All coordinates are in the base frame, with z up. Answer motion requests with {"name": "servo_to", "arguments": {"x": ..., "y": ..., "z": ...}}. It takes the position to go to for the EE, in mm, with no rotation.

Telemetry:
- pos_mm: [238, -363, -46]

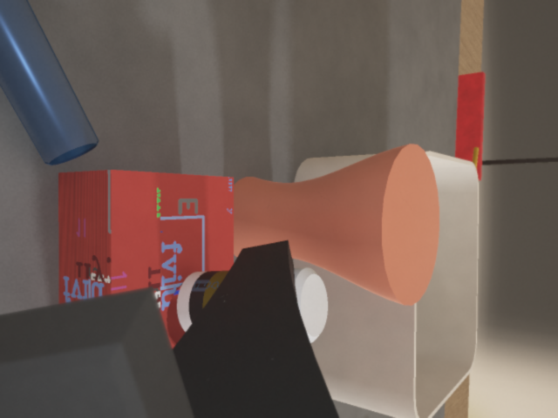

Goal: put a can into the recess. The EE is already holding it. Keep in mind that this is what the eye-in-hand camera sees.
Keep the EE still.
{"name": "servo_to", "arguments": {"x": 238, "y": -363, "z": -46}}
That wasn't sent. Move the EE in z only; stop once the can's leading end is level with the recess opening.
{"name": "servo_to", "arguments": {"x": 238, "y": -363, "z": -50}}
